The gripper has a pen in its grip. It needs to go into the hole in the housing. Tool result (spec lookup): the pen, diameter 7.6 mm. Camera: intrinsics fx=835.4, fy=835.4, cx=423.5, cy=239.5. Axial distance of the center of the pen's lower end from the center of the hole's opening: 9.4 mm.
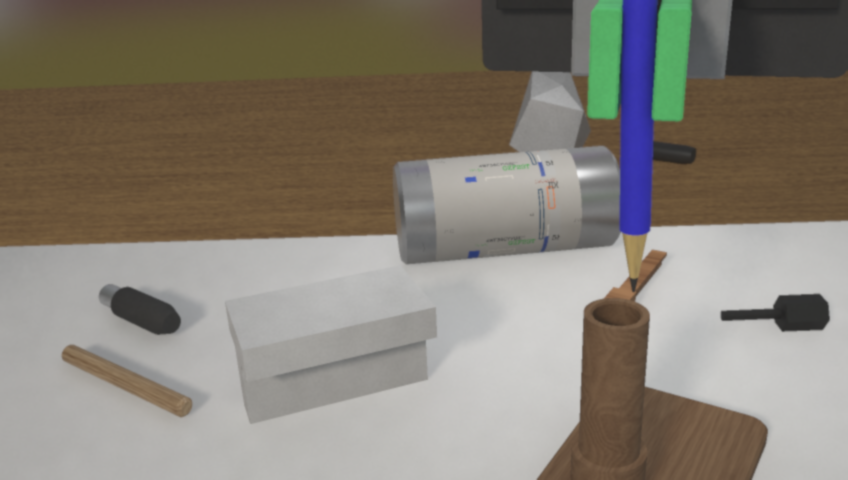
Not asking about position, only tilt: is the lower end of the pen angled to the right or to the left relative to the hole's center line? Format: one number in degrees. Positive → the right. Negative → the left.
2
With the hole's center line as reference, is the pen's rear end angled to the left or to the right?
left
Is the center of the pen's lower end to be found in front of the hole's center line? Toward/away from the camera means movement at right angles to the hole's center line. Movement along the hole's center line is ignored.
yes
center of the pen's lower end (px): (633, 291)
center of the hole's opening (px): (616, 313)
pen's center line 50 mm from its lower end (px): (637, 101)
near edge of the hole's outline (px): (615, 324)
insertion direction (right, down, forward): [0.04, 0.91, 0.41]
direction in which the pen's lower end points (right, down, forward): [0.08, 0.91, 0.40]
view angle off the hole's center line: 61 degrees
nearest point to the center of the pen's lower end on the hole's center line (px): (618, 281)
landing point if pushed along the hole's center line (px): (631, 323)
